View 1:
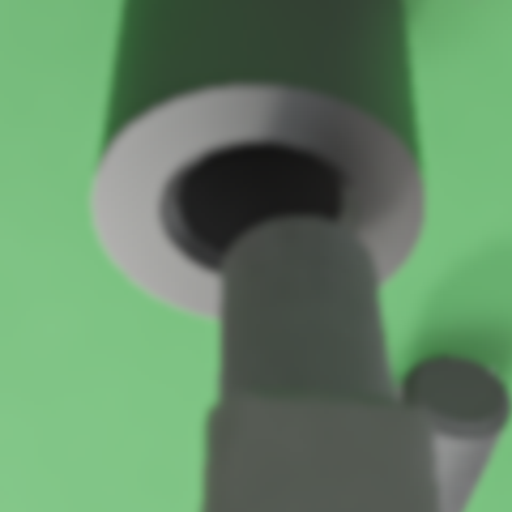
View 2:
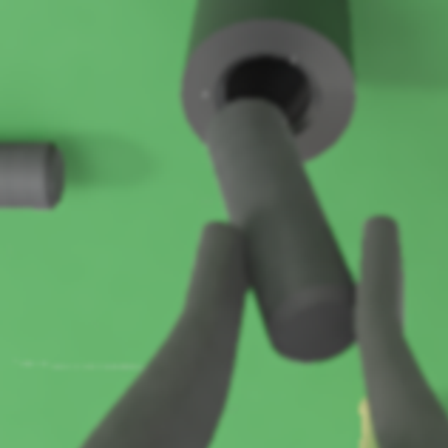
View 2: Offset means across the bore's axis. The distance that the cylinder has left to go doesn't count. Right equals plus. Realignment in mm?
3.4 mm

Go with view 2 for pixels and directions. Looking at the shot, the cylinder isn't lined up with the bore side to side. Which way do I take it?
Right

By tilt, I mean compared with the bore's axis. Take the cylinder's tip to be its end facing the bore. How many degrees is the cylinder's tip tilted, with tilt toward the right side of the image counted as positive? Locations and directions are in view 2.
-14°

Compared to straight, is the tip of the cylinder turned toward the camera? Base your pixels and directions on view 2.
No

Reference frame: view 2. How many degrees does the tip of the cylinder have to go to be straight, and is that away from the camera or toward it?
3°, toward the camera

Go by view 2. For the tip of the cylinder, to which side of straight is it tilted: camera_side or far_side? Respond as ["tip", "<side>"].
["tip", "far_side"]

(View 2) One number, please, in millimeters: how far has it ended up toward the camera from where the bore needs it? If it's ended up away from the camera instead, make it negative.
-4.7 mm
